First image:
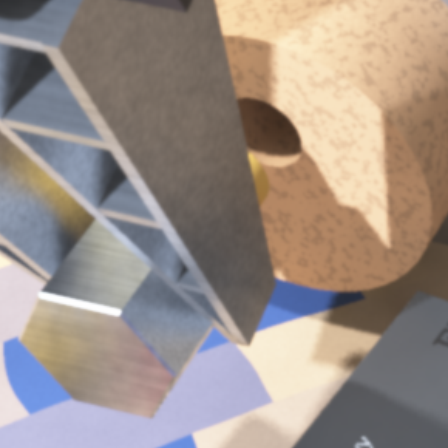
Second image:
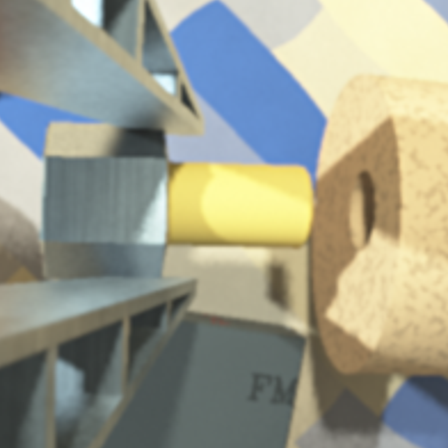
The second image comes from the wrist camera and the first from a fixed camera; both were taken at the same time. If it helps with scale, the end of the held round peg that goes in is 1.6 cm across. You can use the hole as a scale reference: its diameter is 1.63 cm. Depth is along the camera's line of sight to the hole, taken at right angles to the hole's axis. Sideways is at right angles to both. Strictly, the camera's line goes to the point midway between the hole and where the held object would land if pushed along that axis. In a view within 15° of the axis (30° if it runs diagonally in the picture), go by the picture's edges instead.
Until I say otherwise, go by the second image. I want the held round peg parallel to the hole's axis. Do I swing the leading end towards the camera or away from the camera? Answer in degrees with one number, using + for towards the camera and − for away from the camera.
0.0
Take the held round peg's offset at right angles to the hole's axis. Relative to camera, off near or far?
Near
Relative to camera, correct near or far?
Far
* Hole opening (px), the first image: (262, 132)
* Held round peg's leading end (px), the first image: (231, 170)
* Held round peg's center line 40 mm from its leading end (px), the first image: (123, 319)
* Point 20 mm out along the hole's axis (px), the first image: (210, 200)
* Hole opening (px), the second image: (362, 210)
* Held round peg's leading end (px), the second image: (304, 207)
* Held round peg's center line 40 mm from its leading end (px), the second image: (96, 201)
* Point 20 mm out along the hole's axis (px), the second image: (263, 205)
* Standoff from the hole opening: 12.1 mm
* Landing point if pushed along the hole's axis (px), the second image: (363, 211)
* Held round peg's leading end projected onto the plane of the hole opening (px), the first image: (262, 129)
